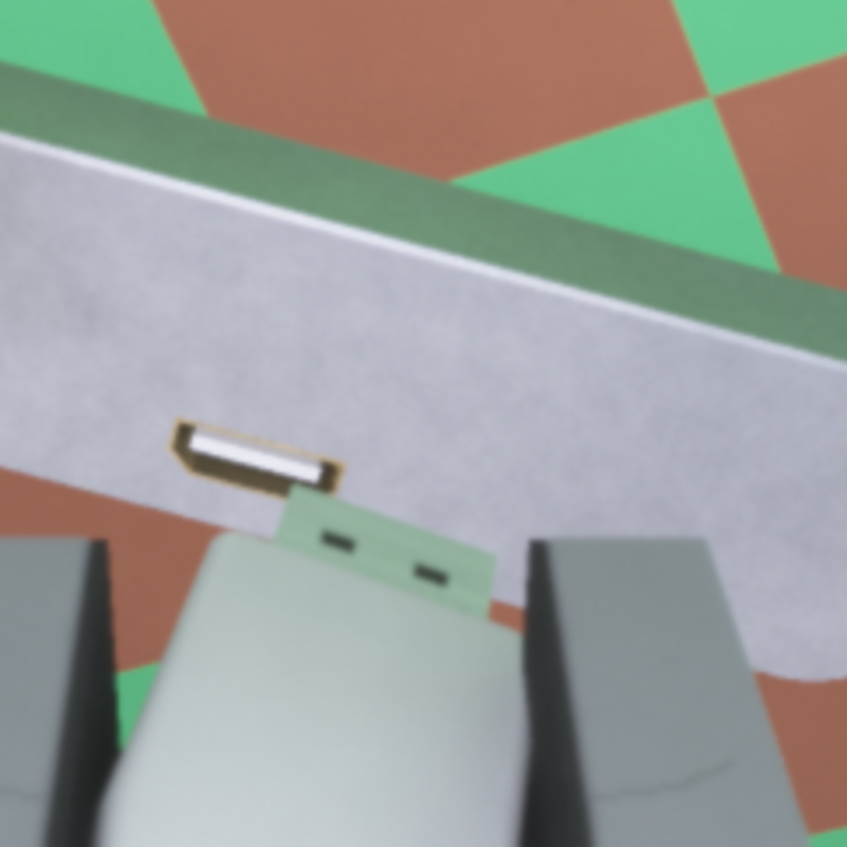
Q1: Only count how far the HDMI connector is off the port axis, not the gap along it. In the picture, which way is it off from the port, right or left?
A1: right
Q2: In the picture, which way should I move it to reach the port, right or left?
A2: left
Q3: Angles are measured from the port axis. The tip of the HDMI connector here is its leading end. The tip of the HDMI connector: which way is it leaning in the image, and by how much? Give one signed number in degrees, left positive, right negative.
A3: -8°
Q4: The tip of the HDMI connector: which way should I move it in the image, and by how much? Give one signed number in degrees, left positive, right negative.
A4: 8°
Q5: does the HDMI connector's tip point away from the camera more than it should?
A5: yes
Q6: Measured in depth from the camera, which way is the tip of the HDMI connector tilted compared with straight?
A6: Away from the camera
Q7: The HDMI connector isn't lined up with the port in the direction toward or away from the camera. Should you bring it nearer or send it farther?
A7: Farther
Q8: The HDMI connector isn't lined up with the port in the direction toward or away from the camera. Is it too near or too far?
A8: Too near
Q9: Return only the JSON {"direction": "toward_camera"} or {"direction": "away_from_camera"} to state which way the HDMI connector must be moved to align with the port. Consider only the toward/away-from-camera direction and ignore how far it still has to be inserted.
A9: {"direction": "away_from_camera"}
